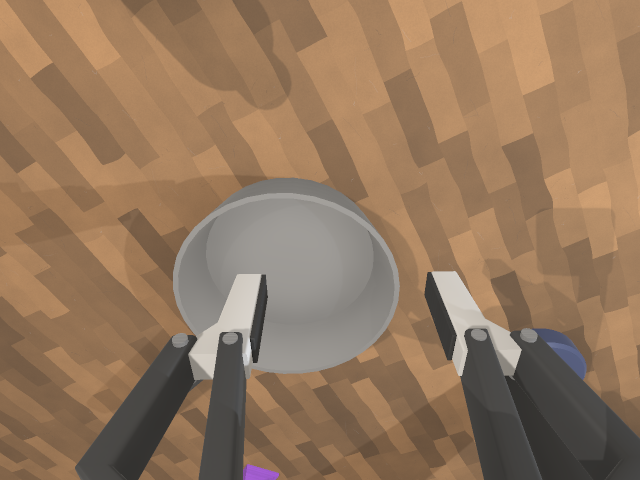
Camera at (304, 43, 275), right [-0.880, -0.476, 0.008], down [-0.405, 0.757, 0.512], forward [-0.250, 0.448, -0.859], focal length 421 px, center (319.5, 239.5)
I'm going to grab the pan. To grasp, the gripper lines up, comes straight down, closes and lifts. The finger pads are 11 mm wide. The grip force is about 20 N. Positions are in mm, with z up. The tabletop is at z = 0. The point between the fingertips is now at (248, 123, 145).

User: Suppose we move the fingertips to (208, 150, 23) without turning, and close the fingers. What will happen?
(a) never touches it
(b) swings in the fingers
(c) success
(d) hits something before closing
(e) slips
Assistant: b

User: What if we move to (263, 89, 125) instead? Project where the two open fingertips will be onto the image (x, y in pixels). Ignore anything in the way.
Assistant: (275, 174) and (435, 172)

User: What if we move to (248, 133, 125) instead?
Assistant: (262, 273) and (402, 271)
